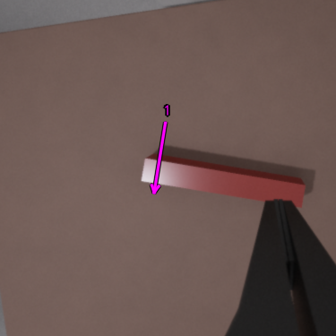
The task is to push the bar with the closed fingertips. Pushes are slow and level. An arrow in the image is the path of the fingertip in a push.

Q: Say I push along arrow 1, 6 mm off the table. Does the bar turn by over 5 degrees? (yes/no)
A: yes
